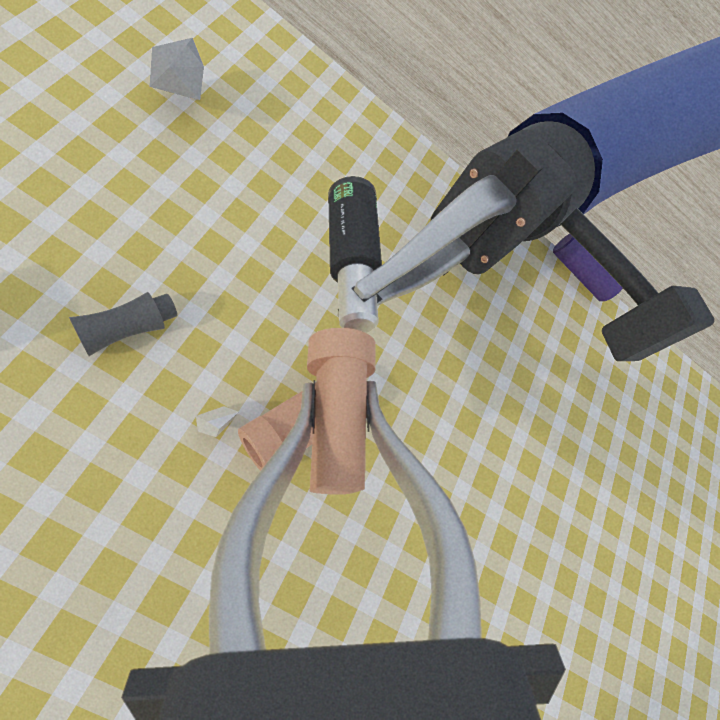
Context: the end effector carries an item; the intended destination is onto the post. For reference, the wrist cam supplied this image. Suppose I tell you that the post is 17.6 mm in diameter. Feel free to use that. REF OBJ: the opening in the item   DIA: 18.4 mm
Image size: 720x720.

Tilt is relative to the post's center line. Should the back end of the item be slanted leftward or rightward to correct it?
It should be slanted rightward.

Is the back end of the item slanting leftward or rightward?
It slants leftward.

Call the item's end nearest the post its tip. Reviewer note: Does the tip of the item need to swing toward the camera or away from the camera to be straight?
The tip needs to swing 3° away from the camera.

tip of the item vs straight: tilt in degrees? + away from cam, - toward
-3°

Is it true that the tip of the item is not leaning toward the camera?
No

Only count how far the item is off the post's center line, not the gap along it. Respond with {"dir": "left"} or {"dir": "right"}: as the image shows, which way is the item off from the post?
{"dir": "left"}

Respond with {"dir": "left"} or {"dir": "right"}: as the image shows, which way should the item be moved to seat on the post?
{"dir": "right"}
